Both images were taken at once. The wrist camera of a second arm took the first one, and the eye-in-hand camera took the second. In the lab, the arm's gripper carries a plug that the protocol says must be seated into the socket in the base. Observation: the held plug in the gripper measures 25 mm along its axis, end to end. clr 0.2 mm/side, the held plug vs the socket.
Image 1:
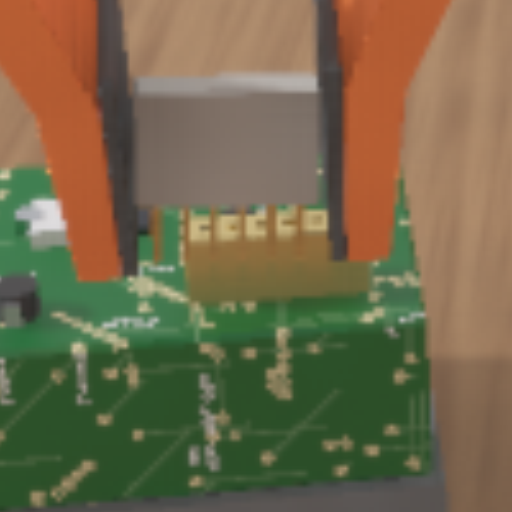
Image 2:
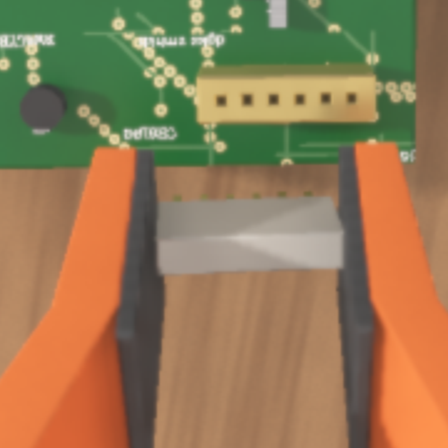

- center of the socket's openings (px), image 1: (275, 222)
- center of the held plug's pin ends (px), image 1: (228, 258)
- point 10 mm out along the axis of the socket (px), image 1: (271, 154)
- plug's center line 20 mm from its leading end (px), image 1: (227, 116)
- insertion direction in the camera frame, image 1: [0.01, 0.91, 0.41]
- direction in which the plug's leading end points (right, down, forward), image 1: [-0.04, 0.90, 0.43]
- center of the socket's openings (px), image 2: (286, 99)
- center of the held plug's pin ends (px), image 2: (242, 197)
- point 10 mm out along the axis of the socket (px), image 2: (287, 113)
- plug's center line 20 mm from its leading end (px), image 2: (249, 242)
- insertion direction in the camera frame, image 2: [-0.03, -0.27, 0.96]
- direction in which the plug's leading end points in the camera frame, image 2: [-0.08, -0.30, 0.95]
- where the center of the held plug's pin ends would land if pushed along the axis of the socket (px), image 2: (243, 192)
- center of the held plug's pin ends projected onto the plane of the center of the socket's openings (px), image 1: (229, 276)
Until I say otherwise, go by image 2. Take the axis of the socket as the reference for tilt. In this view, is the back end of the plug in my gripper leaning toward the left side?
No
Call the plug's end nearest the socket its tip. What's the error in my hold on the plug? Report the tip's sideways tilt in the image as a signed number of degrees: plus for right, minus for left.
-3°
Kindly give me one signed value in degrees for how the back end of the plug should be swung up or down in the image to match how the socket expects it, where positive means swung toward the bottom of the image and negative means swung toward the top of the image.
-2°
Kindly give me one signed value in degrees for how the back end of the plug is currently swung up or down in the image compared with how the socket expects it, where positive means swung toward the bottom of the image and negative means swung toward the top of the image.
+2°
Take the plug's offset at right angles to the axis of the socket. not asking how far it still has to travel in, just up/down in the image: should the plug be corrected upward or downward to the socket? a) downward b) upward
b
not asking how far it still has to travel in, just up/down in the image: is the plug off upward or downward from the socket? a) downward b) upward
a
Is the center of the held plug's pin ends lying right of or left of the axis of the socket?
left
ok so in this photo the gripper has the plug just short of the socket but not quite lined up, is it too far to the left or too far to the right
too far to the left
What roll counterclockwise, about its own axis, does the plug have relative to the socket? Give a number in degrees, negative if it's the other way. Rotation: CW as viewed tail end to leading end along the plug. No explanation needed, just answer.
0
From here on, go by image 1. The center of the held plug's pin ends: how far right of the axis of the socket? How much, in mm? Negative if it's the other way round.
-6.2
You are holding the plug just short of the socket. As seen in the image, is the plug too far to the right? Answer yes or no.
No
